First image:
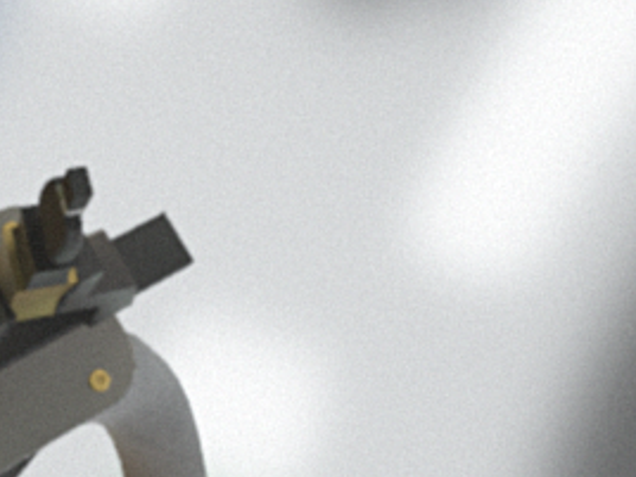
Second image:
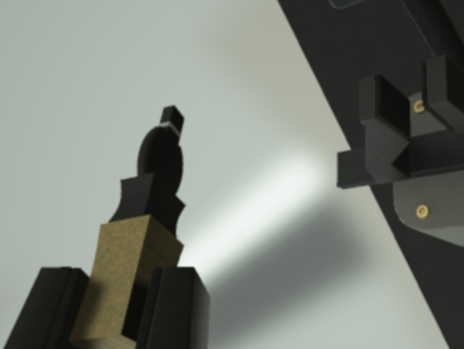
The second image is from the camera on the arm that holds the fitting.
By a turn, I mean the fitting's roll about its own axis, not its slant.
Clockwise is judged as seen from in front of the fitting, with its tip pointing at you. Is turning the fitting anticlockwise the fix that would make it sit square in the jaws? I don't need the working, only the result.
Yes
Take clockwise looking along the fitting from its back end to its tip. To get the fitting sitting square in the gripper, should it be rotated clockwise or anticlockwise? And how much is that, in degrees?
Clockwise, 17°
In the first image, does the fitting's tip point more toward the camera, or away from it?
Toward
